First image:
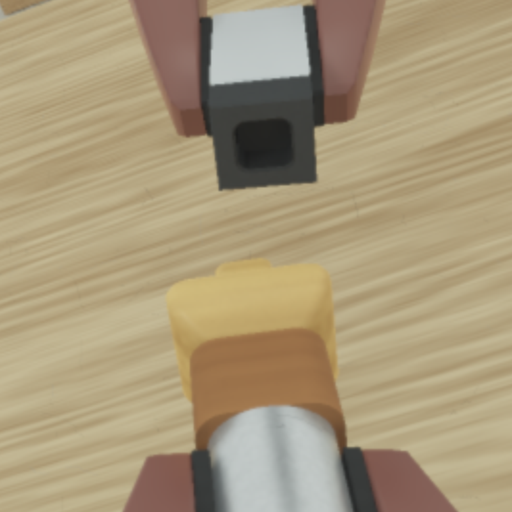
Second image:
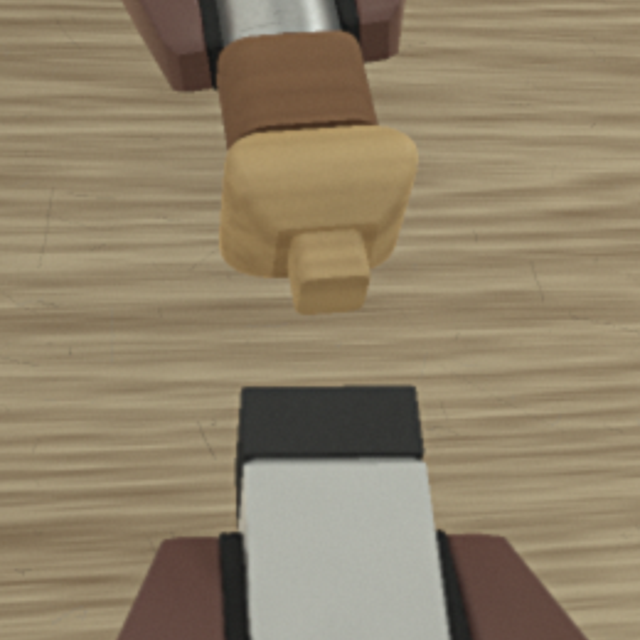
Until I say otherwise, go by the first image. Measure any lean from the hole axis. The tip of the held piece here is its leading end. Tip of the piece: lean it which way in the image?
Right
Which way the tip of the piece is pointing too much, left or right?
It points too much to the left.
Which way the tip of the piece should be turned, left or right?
It should be turned to the right.
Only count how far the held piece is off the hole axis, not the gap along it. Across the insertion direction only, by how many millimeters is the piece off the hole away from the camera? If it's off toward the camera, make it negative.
+9.3 mm
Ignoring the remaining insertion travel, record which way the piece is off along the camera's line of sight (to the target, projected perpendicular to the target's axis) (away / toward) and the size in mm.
Away, 9.3 mm
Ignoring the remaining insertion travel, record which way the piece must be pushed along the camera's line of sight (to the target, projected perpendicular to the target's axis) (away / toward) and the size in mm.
Toward, 9.3 mm
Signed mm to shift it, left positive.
-2.9 mm
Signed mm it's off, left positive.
2.9 mm
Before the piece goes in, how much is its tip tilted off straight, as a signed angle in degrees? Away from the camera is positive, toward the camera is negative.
+3°
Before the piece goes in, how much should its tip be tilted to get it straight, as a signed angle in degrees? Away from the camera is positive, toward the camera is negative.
-3°
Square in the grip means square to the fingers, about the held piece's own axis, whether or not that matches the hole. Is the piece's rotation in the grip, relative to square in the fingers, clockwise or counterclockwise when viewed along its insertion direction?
Counterclockwise
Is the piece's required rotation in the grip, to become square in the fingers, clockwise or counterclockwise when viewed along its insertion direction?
Clockwise
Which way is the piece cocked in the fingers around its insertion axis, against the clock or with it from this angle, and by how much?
Against the clock, 8°
